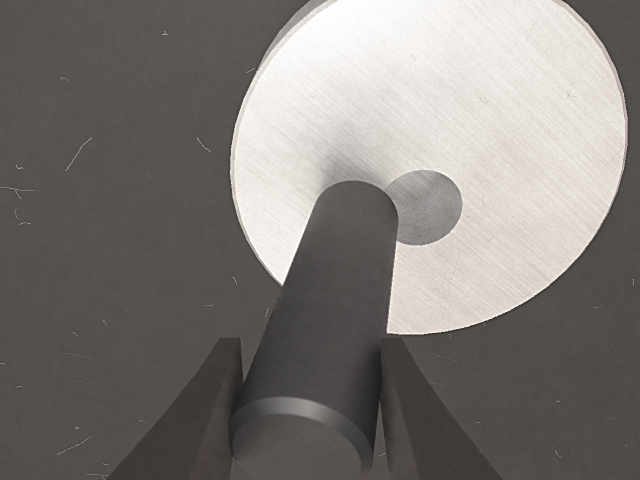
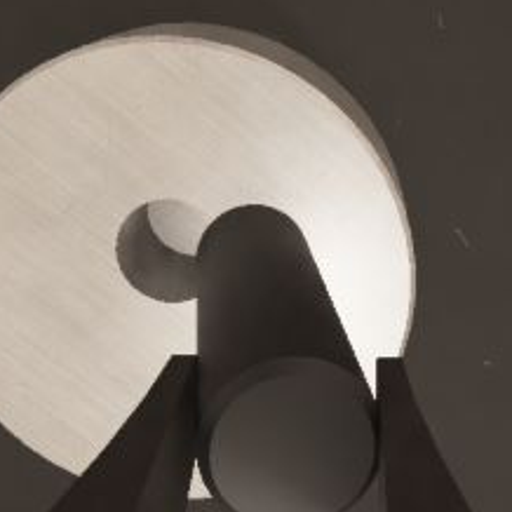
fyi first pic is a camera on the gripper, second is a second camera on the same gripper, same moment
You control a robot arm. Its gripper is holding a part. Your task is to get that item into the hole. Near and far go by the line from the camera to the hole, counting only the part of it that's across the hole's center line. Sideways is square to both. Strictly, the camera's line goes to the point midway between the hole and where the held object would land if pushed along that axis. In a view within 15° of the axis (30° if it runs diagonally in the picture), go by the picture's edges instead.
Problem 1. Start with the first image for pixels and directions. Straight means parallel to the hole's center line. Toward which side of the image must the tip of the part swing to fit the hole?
Left

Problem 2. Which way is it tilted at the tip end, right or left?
right

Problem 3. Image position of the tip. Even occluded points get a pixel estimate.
(355, 216)

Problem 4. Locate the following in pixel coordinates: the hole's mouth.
(419, 209)

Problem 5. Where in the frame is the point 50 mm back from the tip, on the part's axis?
(332, 309)

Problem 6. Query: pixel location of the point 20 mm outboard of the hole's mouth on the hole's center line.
(430, 237)

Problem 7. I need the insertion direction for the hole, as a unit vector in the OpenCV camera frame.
[0.00, -0.49, 0.87]

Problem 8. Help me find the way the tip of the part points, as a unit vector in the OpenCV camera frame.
[0.17, -0.52, 0.84]

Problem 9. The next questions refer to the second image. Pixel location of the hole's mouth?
(169, 251)

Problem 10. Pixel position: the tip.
(252, 256)

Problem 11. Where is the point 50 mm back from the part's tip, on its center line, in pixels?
(268, 333)

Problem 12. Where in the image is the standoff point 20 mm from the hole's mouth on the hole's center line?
(153, 279)

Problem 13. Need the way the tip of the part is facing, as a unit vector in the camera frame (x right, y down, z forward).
[-0.12, -0.19, 0.98]

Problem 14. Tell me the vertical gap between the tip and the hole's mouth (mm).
5 mm

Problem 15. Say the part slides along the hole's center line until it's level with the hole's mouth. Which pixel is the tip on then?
(254, 250)

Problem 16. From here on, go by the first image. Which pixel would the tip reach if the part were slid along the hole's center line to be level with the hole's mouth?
(354, 210)

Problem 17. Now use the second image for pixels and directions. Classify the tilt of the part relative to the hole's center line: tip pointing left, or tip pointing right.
left

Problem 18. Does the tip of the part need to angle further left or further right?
Further right

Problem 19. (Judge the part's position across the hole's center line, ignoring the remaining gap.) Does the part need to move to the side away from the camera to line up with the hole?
Yes
